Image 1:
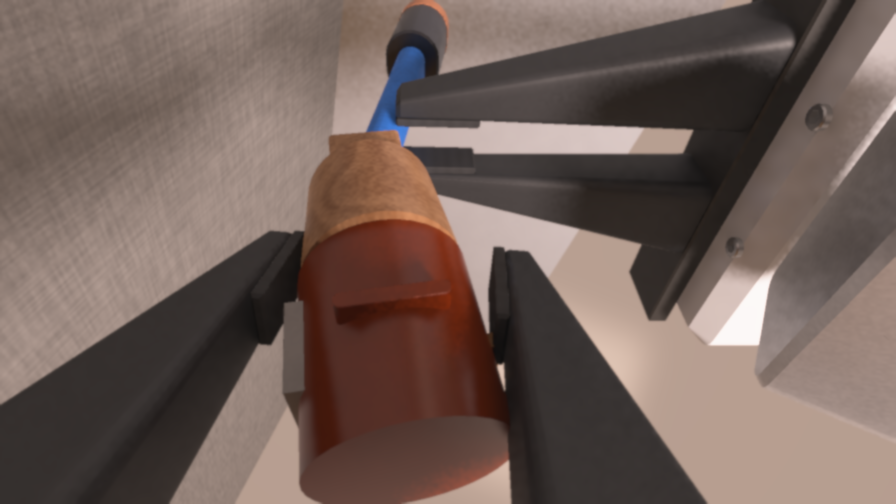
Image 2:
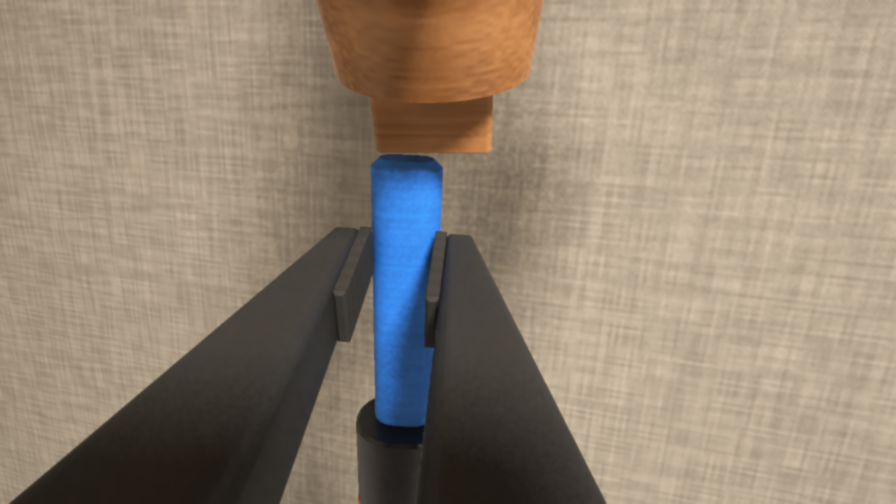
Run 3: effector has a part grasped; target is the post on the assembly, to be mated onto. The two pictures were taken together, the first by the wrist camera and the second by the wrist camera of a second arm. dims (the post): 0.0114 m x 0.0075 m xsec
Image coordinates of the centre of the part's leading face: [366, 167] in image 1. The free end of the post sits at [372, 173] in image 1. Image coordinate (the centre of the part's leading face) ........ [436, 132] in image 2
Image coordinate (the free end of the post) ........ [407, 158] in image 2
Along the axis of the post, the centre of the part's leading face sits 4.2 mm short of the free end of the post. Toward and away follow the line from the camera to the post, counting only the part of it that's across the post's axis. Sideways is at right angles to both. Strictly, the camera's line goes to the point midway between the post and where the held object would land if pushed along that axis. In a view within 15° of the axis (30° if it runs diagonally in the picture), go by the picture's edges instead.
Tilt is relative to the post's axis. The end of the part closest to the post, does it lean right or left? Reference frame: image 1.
It leans left.
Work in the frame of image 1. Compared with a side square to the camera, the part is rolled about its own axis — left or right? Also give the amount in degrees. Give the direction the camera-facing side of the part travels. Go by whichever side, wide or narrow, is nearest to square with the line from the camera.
right, 2.7 deg
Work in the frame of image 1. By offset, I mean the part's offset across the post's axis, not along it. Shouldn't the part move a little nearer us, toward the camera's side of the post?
No
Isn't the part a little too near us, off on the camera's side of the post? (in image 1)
Yes
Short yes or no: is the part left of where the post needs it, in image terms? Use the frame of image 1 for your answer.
Yes
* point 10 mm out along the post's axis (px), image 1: [361, 204]
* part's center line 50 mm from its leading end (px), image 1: [405, 412]
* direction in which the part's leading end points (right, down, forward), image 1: [-0.20, -0.73, 0.65]
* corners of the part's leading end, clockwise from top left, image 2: [388, 113], [490, 113], [491, 154], [375, 153]
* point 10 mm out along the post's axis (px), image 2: [407, 90]
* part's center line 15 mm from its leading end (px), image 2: [431, 29]
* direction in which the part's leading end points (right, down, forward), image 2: [0.02, 0.75, 0.67]
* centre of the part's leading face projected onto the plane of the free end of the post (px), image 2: [435, 159]
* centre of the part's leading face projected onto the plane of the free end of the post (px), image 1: [371, 155]
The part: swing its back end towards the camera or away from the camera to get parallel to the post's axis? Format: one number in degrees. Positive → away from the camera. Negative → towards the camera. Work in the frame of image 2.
17.6
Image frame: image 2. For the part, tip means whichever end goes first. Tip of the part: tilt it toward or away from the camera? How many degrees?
Toward, 17.6°
